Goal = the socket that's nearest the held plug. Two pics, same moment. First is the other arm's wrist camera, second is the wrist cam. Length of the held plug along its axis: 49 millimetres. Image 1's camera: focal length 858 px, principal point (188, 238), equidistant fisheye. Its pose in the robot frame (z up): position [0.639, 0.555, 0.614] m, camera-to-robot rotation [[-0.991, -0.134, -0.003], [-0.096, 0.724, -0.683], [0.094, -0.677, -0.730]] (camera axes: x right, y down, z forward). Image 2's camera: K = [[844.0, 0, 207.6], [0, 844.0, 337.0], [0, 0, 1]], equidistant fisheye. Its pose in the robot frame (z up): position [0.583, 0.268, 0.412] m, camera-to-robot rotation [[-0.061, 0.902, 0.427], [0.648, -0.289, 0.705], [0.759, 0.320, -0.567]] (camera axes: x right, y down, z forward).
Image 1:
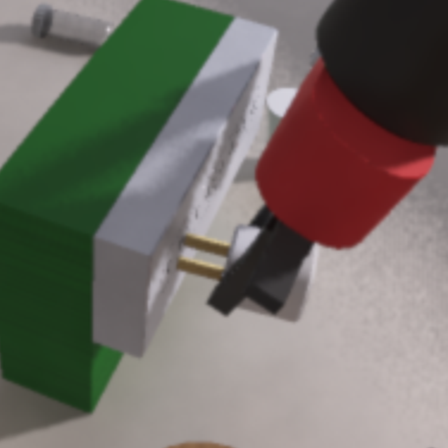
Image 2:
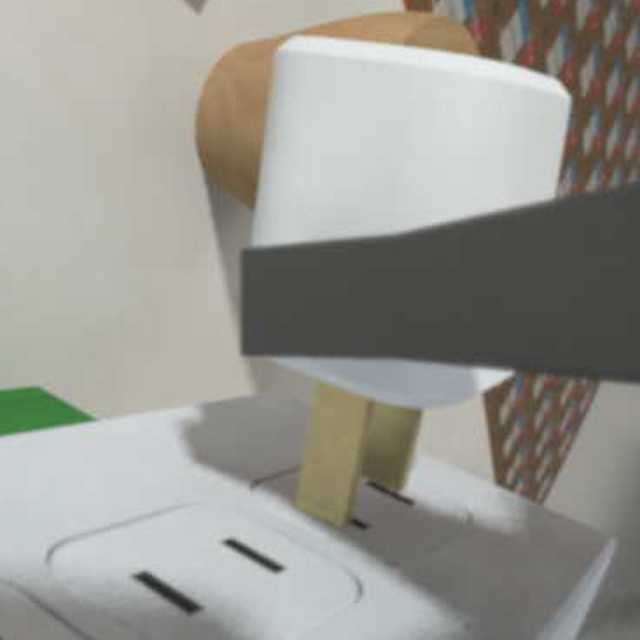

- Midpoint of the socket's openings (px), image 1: (174, 255)
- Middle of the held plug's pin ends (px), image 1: (180, 250)
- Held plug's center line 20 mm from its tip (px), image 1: (232, 264)
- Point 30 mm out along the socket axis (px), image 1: (251, 281)
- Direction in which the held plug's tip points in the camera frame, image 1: [-0.97, -0.25, 0.05]
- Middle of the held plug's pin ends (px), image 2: (352, 499)
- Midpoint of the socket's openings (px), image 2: (367, 503)
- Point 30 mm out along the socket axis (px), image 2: (440, 258)
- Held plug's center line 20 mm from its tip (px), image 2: (384, 334)
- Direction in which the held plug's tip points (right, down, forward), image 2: [-0.11, 0.94, 0.31]
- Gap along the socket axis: 0.1 cm
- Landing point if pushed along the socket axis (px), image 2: (349, 508)
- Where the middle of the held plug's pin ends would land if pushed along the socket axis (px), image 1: (178, 249)
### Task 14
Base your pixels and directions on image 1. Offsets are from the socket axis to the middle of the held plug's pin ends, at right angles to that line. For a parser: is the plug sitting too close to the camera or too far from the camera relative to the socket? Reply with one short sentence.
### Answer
It is too far from the camera.
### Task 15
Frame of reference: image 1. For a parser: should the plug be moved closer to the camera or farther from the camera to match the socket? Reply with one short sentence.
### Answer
It should be moved closer to the camera.
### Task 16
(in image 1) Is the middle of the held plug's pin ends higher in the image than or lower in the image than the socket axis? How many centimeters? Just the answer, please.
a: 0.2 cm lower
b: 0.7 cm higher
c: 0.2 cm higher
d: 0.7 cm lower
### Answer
c
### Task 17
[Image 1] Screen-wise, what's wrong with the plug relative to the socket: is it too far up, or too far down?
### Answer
It's too far up on the screen.
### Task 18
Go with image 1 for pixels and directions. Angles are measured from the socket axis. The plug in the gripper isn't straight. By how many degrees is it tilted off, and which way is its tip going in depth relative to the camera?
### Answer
7°, tip toward the camera
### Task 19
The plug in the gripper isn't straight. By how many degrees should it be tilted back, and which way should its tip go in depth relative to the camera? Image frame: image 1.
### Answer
7°, tip away from the camera
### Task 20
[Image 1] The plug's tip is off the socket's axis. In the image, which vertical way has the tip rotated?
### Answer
Down
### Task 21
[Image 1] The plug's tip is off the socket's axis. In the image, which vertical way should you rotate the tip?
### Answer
Up
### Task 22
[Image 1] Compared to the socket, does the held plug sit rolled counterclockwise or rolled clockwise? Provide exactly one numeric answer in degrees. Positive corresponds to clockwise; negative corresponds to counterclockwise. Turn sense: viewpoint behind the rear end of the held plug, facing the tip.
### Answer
2
